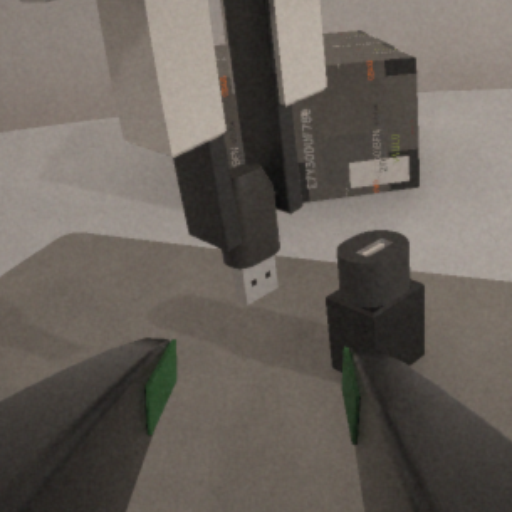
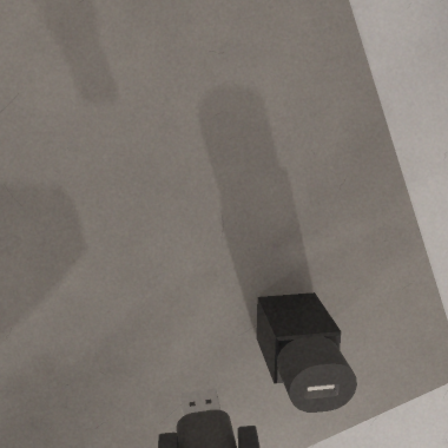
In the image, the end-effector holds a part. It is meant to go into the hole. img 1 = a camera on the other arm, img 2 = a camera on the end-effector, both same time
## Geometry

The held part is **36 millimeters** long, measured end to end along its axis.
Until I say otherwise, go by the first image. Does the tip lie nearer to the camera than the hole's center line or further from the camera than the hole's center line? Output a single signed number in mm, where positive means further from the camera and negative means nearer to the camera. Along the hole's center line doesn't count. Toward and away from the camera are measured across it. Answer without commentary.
-25.9

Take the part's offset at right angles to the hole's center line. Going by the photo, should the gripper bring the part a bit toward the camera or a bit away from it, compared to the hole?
A bit away from the camera, 25.9 mm.

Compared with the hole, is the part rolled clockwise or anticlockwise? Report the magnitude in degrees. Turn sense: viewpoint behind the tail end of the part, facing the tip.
Anticlockwise, 3°

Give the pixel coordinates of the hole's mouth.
(374, 247)

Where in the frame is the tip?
(258, 294)

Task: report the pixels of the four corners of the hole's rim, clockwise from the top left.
(355, 252), (381, 238), (393, 242), (367, 257)

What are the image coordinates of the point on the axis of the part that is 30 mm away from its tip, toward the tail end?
(244, 193)

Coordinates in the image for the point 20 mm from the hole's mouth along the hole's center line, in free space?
(371, 188)

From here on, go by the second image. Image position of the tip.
(198, 395)

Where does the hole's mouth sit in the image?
(321, 391)

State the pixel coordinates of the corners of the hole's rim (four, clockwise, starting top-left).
(304, 387), (339, 383), (338, 395), (304, 399)

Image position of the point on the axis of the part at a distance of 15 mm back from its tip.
(204, 431)

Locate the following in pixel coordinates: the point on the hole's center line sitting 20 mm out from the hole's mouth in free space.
(345, 438)

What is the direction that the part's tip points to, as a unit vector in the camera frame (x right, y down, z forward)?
[-0.12, -0.26, 0.96]

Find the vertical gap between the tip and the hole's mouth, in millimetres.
1.6 mm

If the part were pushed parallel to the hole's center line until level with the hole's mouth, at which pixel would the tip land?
(198, 392)

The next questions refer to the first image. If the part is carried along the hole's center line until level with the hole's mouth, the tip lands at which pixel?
(258, 299)
